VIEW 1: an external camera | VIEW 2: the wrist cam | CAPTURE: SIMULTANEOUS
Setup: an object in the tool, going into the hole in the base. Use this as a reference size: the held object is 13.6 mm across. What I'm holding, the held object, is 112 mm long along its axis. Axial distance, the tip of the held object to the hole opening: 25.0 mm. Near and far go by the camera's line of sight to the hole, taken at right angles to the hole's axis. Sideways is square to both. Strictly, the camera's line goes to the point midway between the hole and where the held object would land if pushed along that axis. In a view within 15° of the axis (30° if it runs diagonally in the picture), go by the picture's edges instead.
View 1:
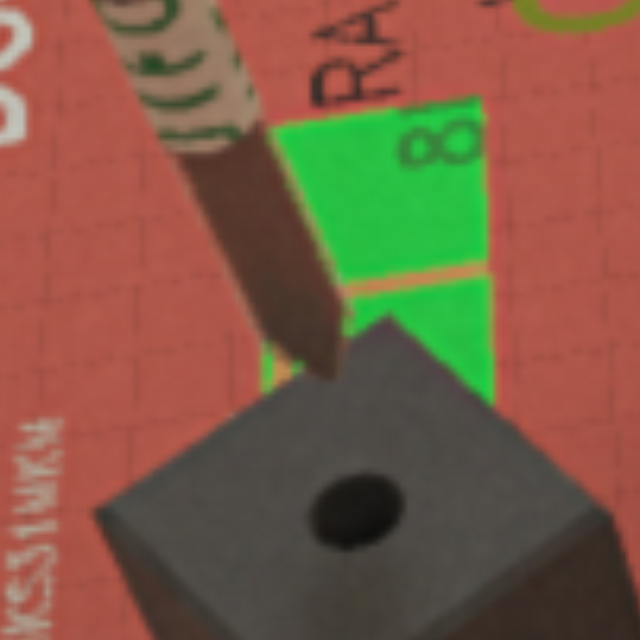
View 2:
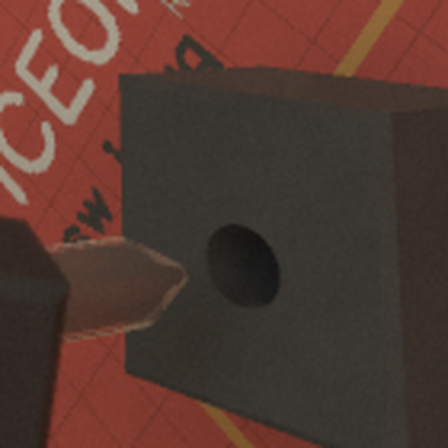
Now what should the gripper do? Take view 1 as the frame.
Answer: Tilt the object's tail end 2.7° right, pivoting on its leading end. Move the object 3.3 mm left and 4.0 mm to the near side. Then slide it straight in.
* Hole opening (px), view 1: (356,511)
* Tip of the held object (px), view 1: (329,375)
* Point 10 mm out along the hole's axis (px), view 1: (340,468)
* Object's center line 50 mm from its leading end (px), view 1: (220,143)
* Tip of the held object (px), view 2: (178,273)
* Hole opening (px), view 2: (242,266)
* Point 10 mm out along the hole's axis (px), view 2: (208,273)
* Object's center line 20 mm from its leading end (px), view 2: (95,287)
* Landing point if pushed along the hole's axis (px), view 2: (265,256)
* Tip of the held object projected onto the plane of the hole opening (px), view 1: (371,483)

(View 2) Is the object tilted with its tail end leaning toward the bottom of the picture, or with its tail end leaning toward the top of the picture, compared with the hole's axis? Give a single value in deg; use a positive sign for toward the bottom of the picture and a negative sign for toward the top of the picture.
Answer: -1.3
